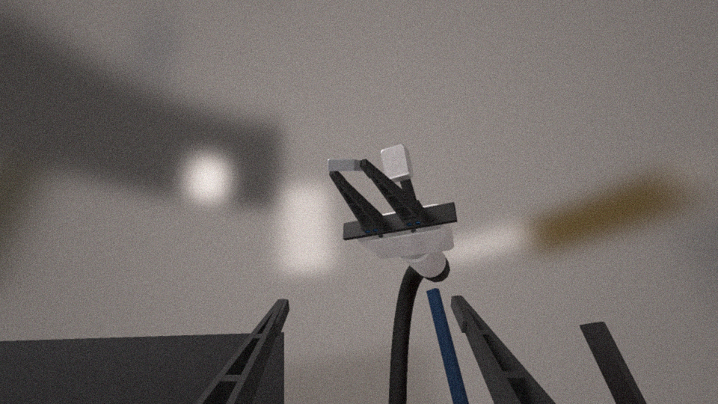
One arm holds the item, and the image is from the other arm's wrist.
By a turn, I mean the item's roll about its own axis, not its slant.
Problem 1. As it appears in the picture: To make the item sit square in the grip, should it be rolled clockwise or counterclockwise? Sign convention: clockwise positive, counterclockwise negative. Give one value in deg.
-14.5
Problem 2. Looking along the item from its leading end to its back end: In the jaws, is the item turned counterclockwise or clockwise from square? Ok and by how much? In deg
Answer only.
14.5° clockwise
